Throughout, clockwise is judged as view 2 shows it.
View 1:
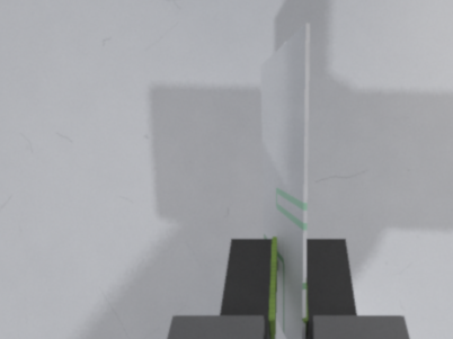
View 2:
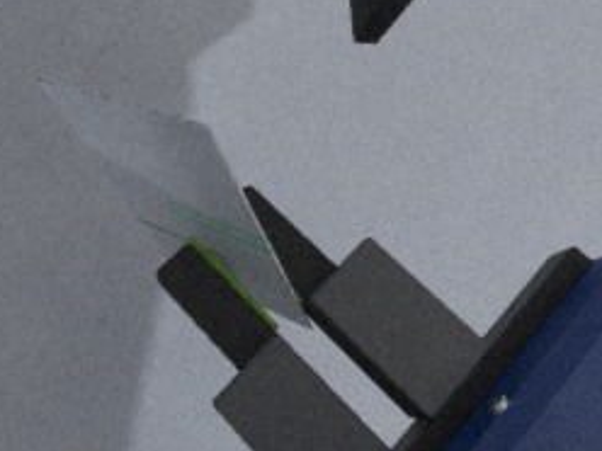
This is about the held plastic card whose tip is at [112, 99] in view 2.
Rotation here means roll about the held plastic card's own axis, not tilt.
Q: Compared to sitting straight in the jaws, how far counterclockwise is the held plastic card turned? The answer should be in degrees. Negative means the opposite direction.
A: 14

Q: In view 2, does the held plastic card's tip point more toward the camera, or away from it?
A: Toward
